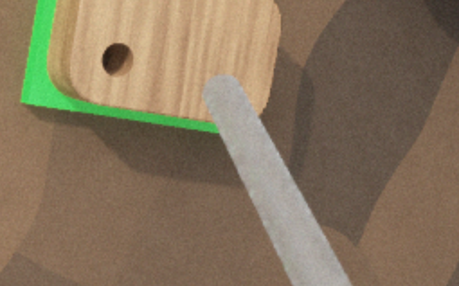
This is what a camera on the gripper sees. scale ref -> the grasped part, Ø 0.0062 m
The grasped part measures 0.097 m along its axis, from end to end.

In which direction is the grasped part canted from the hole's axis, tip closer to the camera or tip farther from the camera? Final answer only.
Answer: farther
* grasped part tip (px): (221, 92)
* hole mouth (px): (117, 59)
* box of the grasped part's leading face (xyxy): [202, 74, 241, 109]
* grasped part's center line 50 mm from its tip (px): (305, 254)
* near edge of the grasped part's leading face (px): (203, 87)
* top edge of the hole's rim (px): (120, 43)
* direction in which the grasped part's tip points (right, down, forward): [0.00, -0.39, 0.92]
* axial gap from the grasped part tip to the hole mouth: 40.0 mm
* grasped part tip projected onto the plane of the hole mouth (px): (118, 72)
